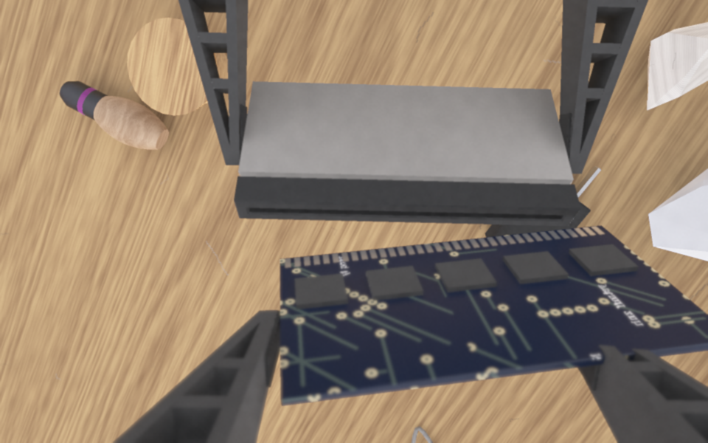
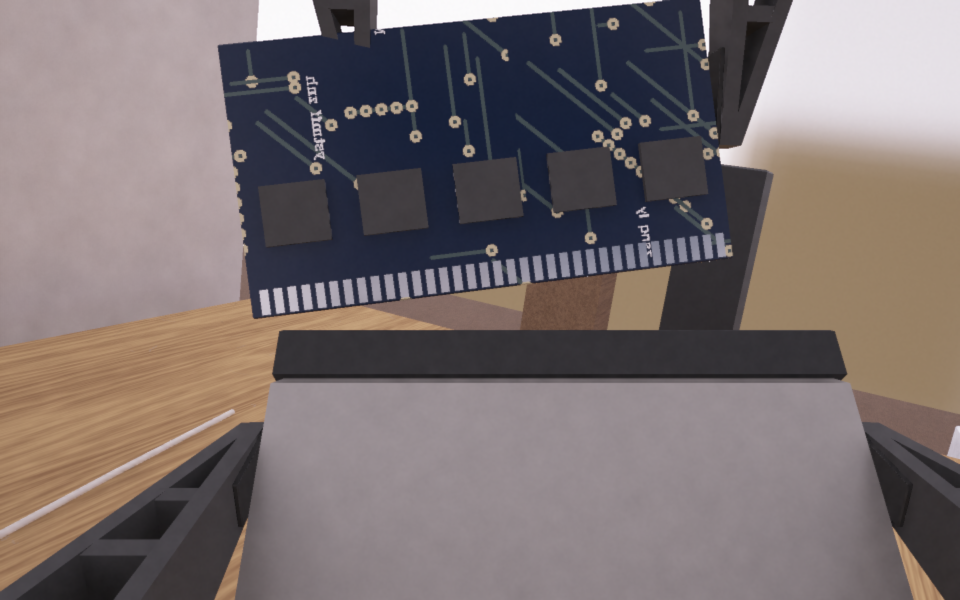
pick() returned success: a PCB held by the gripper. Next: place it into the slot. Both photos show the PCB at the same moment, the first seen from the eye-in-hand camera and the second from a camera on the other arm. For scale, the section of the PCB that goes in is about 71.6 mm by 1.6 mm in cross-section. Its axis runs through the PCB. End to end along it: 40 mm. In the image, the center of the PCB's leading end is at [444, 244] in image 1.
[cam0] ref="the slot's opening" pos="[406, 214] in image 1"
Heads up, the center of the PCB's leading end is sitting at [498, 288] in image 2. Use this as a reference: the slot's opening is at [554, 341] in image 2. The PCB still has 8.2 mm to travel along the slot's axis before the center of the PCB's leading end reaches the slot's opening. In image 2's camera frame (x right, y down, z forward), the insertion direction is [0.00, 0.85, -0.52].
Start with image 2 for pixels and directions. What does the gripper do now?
Tilt the PCB's tail end 5 degrees right and 32 degrees farther from the camera, pivoting on its leading end. Twist it 2 degrees clockwise, as seen from its tail end. Shift the PCB 8 mm right and 2 mm farther from the camera. Then slide it straight in.
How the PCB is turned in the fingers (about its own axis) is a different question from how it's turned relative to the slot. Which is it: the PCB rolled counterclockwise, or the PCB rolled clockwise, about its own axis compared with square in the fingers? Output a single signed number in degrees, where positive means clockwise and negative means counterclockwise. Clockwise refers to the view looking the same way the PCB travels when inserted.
-2
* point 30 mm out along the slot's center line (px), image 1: [411, 342]
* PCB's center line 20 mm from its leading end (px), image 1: [475, 297]
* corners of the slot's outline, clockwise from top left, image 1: [252, 208], [559, 216], [556, 220], [253, 213]
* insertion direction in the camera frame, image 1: [0.01, -0.85, 0.53]
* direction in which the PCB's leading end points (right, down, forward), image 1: [-0.13, -0.45, 0.89]
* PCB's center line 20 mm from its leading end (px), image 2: [481, 154]
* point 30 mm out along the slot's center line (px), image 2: [544, 181]
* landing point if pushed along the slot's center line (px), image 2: [499, 337]
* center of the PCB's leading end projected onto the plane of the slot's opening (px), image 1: [442, 212]
